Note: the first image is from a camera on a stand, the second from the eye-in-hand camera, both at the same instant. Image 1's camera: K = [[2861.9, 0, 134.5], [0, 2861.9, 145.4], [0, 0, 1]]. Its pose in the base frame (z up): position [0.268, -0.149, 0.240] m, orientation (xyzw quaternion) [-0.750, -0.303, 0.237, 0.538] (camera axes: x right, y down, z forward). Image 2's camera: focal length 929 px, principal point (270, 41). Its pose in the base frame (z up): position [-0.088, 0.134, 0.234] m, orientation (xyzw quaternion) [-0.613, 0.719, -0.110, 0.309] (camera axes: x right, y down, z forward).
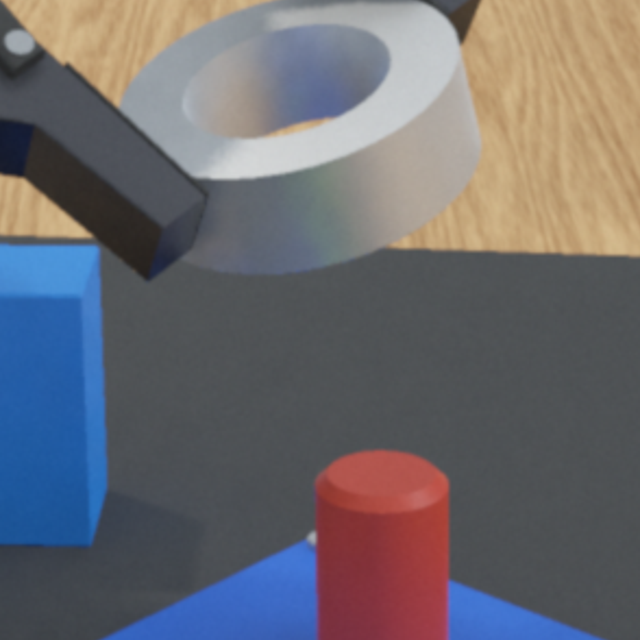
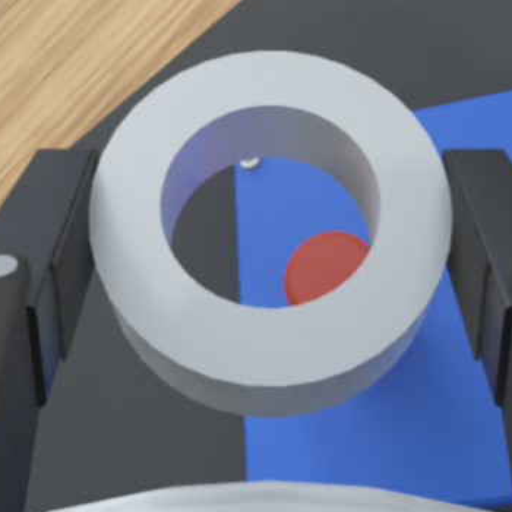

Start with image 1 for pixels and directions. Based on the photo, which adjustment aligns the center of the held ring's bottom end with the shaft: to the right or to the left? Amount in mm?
Right, 11 mm
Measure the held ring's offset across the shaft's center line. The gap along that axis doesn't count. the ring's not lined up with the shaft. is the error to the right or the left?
to the left
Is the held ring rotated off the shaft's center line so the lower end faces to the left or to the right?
Right
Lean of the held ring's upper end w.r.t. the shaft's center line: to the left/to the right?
Left
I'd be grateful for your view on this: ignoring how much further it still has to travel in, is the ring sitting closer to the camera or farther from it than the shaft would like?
farther
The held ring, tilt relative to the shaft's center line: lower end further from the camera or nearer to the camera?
Further
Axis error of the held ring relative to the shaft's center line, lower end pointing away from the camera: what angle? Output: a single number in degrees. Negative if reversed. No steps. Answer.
13
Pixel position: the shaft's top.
(381, 473)
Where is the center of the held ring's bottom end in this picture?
(312, 174)
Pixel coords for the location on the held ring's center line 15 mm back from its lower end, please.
(290, 96)
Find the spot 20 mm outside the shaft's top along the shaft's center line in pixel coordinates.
(381, 360)
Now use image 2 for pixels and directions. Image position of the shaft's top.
(328, 274)
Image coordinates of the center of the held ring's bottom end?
(270, 246)
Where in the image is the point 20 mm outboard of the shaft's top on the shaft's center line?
(302, 241)
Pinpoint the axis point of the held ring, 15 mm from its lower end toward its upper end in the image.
(270, 208)
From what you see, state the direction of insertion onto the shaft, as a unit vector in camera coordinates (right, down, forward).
[0.31, 0.54, 0.79]
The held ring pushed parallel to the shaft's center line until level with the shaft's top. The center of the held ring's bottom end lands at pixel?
(342, 331)
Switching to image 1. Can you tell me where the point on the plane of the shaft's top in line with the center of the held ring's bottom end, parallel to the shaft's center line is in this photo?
(315, 455)
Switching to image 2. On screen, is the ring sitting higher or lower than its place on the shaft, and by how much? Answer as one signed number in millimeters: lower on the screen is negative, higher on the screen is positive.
-13 mm
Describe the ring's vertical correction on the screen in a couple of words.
Move it up
